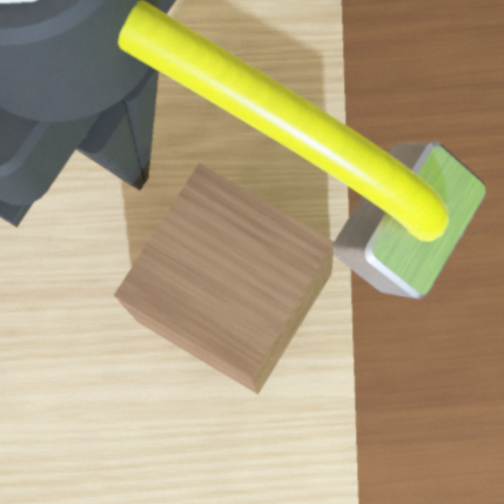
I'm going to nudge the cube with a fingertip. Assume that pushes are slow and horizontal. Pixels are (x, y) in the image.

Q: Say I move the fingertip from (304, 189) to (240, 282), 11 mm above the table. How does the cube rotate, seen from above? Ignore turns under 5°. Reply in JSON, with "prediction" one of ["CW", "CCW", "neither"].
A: {"prediction": "neither"}
